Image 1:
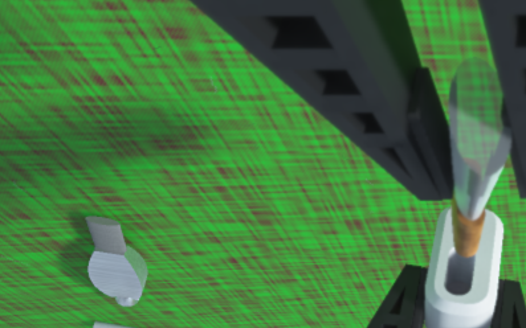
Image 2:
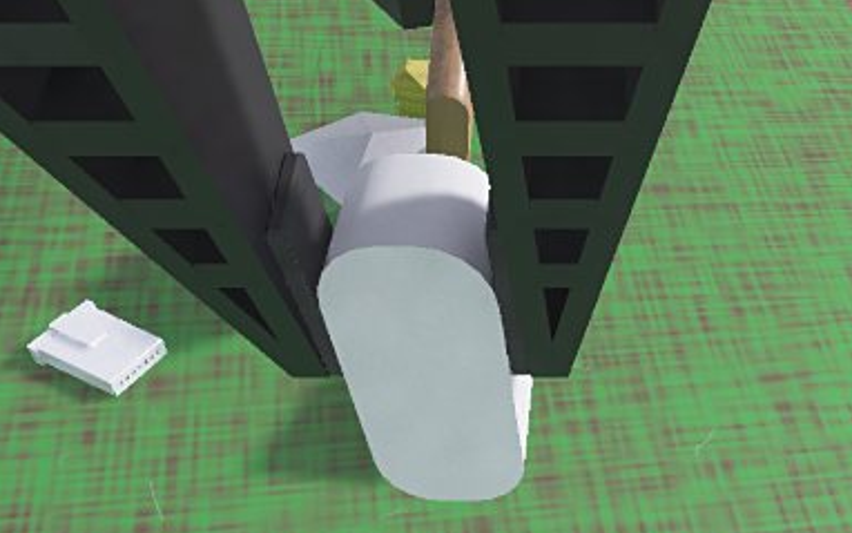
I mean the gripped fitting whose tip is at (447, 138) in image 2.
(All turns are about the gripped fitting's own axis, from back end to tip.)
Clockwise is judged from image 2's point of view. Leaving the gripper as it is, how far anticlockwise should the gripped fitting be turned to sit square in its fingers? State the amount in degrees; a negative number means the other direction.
+7

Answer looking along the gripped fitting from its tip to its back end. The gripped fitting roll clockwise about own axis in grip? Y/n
Yes

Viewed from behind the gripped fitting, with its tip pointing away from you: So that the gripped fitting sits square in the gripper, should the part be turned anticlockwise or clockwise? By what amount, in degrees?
7° clockwise
